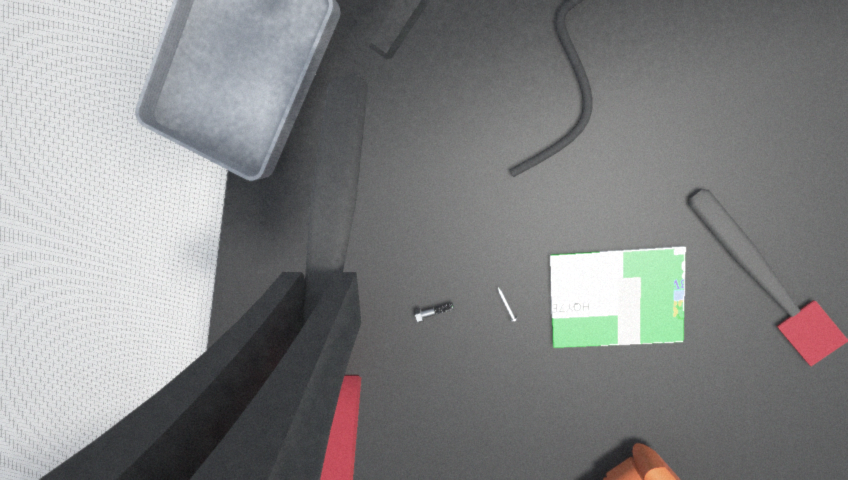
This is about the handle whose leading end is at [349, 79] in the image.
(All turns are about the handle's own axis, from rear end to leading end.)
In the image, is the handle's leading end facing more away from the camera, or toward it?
away

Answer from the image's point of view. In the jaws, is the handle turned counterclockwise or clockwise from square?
counterclockwise

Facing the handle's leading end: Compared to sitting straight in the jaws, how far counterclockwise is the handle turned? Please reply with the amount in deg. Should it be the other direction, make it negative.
-8.3
